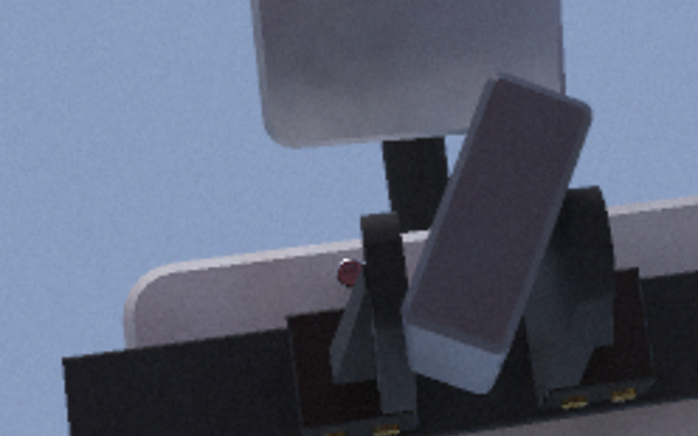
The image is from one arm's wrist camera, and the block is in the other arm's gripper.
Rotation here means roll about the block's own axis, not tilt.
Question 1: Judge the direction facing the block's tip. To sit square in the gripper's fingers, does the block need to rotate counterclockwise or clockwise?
counterclockwise
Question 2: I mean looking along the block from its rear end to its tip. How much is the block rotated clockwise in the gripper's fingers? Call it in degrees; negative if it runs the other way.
-28
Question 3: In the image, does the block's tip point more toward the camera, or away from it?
toward
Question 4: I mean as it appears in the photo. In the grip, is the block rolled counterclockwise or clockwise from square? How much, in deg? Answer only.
28 degrees clockwise
